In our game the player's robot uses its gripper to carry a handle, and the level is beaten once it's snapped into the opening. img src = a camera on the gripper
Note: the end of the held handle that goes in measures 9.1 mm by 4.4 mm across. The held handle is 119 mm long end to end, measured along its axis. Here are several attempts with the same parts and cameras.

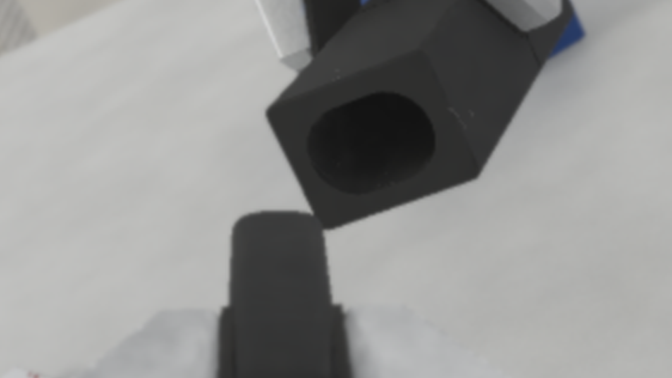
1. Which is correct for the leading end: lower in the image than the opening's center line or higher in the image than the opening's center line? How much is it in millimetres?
3 mm higher

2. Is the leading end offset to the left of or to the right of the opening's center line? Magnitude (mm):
1 mm left

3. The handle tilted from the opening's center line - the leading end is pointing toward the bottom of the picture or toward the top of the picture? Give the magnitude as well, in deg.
9° down

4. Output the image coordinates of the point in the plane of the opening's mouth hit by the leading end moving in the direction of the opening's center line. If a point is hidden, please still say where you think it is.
(359, 119)

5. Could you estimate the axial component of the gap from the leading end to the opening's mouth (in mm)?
30

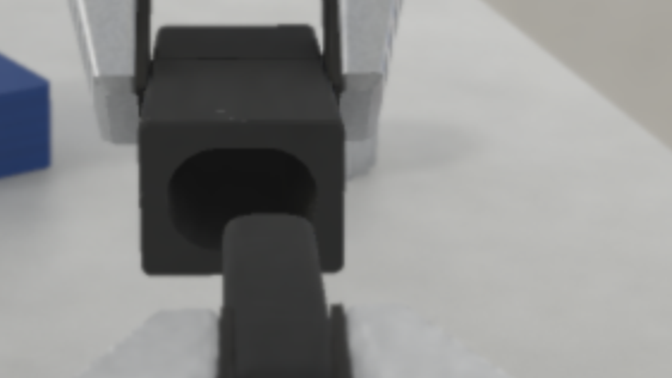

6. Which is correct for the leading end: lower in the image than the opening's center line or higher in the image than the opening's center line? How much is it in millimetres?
1 mm lower

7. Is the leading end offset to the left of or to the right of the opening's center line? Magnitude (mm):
2 mm right

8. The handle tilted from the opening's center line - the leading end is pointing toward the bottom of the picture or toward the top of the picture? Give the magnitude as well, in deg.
0°

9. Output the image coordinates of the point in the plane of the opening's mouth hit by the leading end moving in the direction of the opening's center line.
(266, 209)

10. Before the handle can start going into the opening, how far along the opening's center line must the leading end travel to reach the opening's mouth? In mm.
Can't tell exactly from nearly end-on: about 1 to 22 mm. A look from the side would settle it.

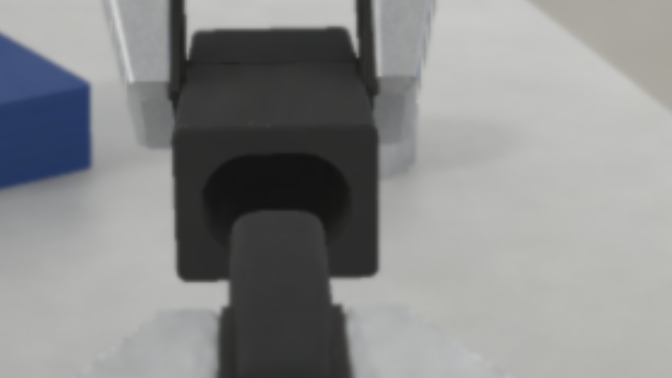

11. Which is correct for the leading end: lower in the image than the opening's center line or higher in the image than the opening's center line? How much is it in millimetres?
0 mm

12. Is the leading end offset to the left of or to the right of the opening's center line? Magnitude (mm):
0 mm

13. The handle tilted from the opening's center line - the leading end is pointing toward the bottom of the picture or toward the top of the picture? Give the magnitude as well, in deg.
0°

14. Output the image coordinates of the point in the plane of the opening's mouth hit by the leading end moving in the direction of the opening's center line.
(276, 204)

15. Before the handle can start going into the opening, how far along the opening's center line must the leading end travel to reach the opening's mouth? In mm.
Can't tell exactly from nearly end-on: about 1 to 22 mm. A look from the side would settle it.

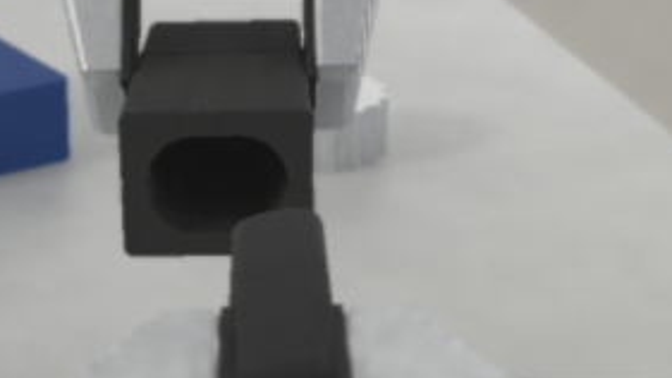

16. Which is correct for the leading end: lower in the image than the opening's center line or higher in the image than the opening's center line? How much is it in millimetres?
1 mm higher

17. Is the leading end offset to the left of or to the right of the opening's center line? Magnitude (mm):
6 mm right

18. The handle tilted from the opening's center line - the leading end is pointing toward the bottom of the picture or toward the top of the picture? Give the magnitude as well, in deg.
0°

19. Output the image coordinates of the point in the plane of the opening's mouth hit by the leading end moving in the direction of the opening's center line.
(275, 175)

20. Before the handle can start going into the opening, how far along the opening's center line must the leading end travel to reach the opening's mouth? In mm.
Can't tell exactly from nearly end-on: about 14 to 36 mm. A look from the side would settle it.

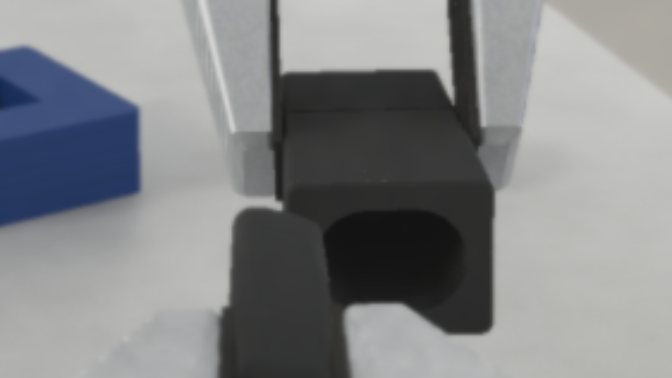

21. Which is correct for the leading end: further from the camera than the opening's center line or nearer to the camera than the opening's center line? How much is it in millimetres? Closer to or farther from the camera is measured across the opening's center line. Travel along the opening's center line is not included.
7 mm nearer

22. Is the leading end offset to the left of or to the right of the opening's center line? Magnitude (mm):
11 mm left

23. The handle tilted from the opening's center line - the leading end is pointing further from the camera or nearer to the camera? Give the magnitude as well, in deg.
0°

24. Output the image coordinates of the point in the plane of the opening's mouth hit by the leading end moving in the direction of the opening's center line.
(277, 214)

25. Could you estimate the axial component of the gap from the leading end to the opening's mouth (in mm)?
3

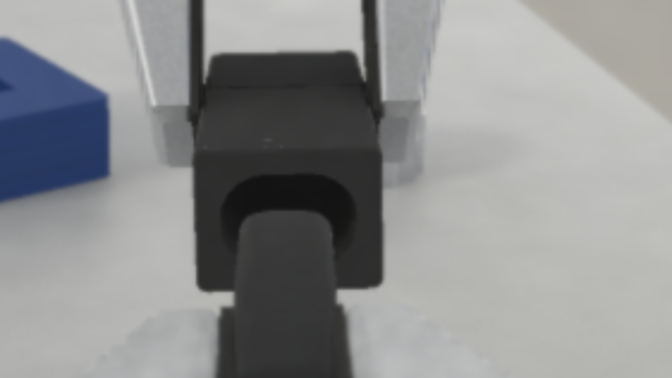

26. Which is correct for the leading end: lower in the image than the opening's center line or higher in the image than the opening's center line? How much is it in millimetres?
6 mm higher

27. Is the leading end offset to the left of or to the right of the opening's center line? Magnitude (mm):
1 mm left

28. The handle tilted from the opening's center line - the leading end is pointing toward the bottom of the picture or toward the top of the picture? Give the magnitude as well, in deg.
0°

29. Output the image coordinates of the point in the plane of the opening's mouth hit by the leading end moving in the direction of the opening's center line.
(283, 169)

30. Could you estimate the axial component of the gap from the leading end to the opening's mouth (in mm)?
23

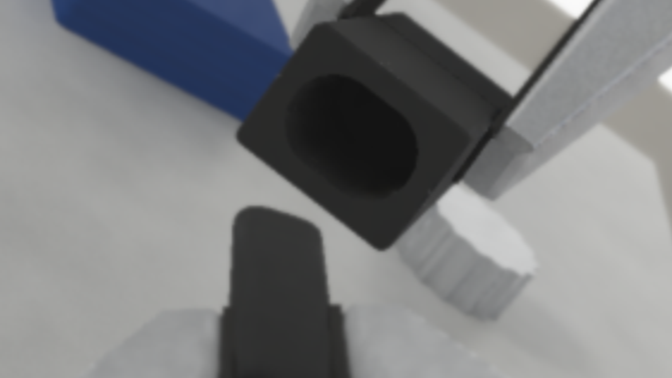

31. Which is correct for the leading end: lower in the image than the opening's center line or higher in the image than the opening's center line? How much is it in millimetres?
7 mm lower

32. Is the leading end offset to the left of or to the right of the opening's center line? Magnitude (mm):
4 mm left

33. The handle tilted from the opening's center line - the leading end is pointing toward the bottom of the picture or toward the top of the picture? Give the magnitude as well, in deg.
8° up

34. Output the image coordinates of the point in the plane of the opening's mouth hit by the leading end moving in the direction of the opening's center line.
(312, 200)

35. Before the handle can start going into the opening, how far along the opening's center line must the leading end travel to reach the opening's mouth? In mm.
Can't tell exactly from nearly end-on: about 13 to 35 mm. A look from the side would settle it.

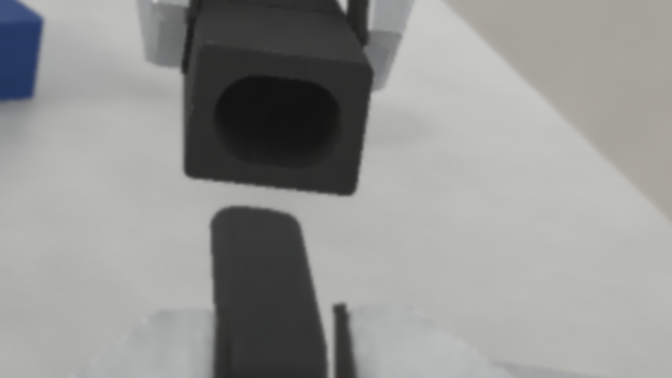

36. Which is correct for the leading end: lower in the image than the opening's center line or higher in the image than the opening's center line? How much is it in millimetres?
1 mm lower

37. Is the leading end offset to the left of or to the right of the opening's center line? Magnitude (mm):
4 mm left

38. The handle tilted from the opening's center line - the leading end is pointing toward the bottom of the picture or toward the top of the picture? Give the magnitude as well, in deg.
0°

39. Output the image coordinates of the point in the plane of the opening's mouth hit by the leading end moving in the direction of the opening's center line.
(242, 130)

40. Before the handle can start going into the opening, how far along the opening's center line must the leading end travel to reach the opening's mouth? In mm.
Can't tell exactly from nearly end-on: about 33 to 57 mm. A look from the side would settle it.
